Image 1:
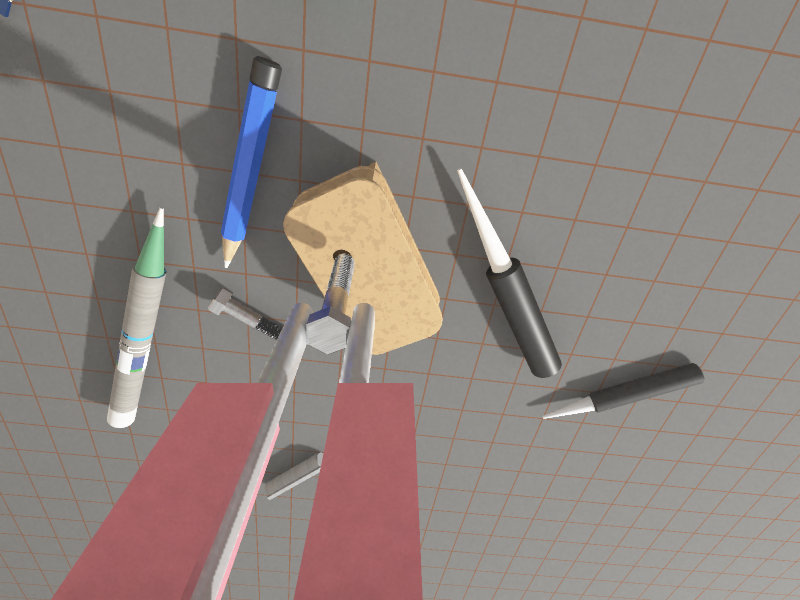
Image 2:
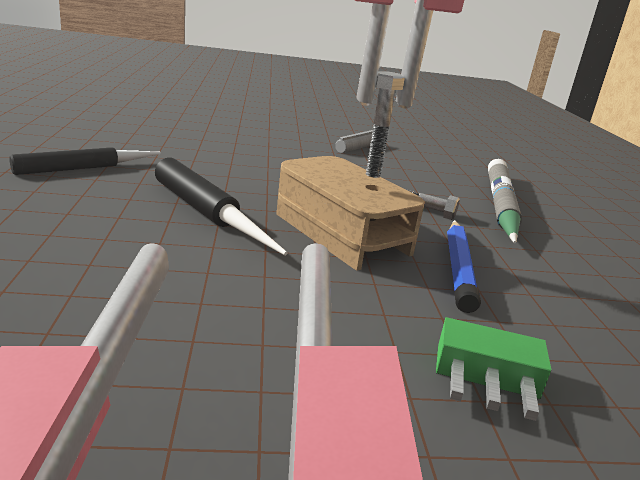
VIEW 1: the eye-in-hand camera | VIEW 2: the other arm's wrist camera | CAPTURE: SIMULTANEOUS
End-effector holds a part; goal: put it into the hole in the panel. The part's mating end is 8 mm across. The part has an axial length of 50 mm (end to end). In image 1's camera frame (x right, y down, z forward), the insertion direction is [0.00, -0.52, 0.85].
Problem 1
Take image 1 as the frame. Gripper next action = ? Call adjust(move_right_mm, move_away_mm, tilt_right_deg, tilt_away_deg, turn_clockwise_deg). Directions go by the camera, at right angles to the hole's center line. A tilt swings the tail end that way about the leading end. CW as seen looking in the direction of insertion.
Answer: adjust(-1.3, 2.6, 0, 0, 0)
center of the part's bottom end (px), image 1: x=344, y=262
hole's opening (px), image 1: x=342, y=258
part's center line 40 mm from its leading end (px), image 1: x=331, y=319
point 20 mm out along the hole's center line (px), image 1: x=336, y=282
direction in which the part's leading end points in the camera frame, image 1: [-0.01, -0.52, 0.85]
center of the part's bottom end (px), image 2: x=373, y=175
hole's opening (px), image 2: x=373, y=187
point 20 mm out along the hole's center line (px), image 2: x=379, y=149
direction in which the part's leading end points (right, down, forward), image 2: [-0.11, 0.89, 0.43]
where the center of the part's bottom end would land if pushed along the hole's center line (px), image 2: x=370, y=189
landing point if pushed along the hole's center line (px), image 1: x=346, y=254
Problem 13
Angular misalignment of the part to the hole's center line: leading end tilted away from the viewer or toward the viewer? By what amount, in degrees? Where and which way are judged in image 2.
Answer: 0 deg
